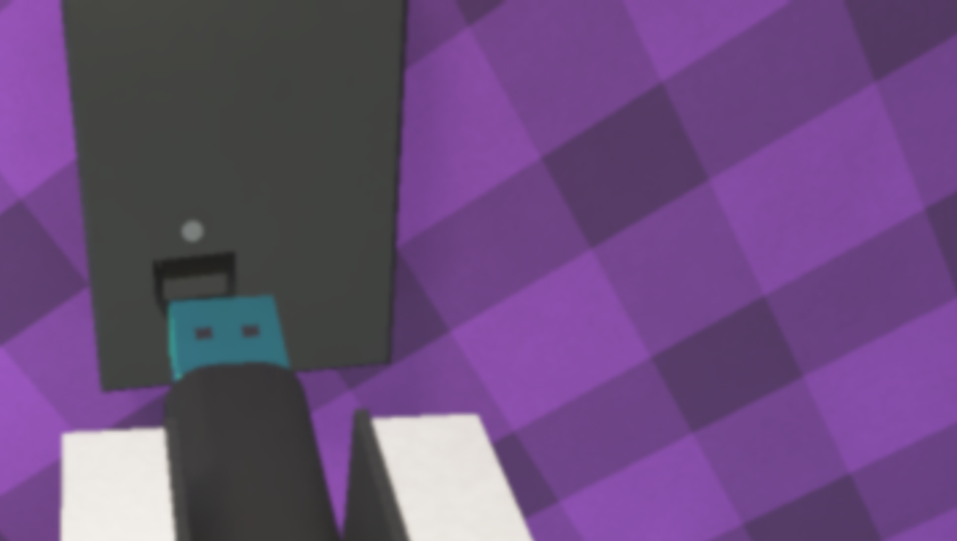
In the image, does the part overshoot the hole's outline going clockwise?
Yes.
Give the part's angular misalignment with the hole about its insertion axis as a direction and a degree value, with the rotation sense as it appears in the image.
clockwise 3 deg
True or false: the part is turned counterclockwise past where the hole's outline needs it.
False
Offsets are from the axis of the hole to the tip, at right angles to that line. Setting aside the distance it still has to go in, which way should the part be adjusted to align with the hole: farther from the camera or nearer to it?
Farther
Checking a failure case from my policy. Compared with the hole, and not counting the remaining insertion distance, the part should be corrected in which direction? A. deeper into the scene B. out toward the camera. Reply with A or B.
A
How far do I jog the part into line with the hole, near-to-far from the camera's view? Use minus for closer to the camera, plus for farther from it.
+10.9 mm
